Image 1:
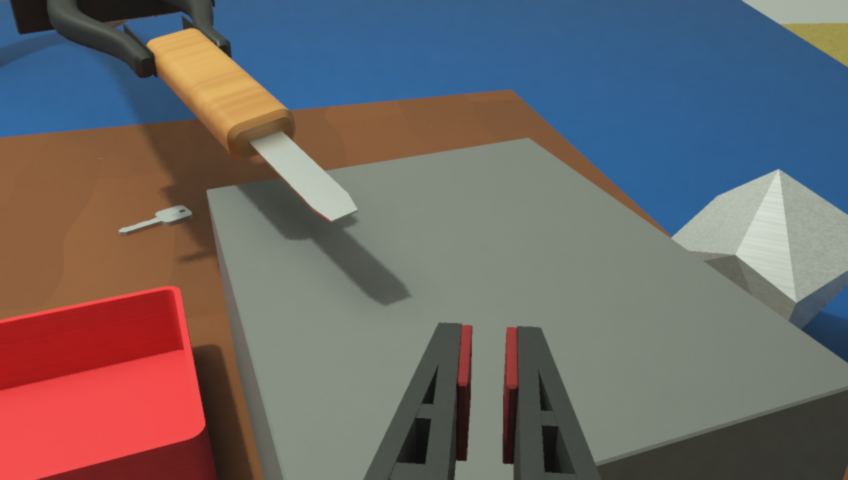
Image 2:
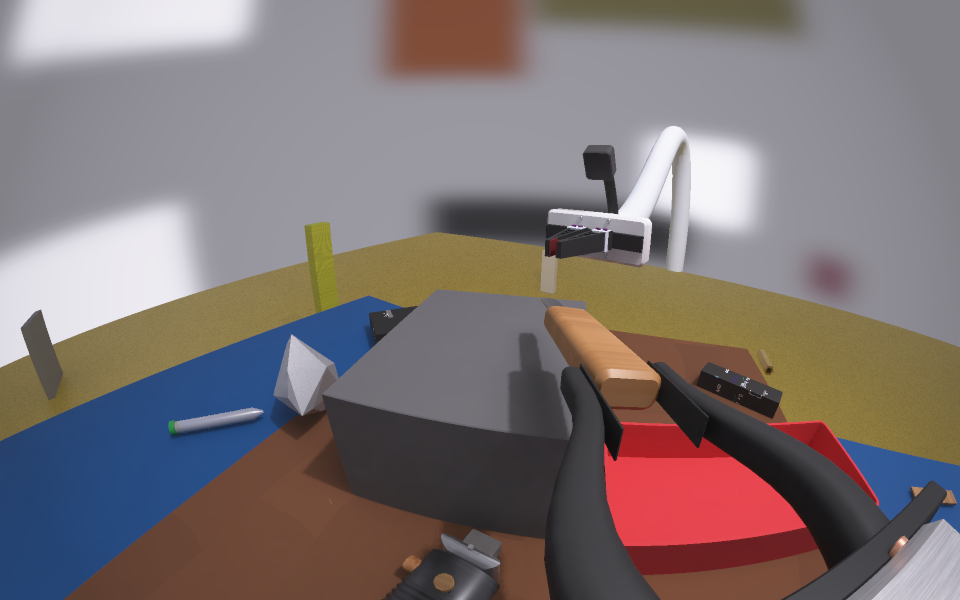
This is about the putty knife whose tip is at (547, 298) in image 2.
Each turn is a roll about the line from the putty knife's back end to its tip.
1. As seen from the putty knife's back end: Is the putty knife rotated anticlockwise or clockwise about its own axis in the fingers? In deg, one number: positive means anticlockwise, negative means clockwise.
-7
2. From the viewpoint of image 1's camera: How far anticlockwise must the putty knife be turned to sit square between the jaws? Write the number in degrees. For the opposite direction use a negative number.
-7
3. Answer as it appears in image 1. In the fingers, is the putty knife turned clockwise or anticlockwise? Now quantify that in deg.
Anticlockwise, 7°
